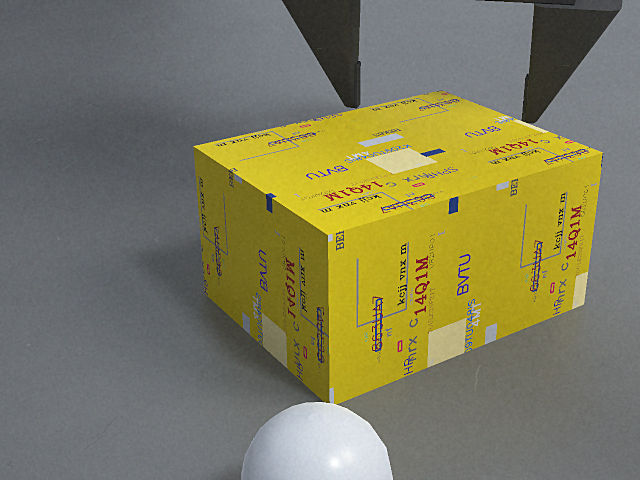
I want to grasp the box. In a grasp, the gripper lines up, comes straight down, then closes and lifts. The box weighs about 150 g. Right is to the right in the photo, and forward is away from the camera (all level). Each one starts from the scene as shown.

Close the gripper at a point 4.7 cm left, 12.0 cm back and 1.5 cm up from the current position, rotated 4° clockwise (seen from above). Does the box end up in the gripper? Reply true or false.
false

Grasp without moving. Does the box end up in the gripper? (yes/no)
no

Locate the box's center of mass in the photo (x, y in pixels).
[393, 227]
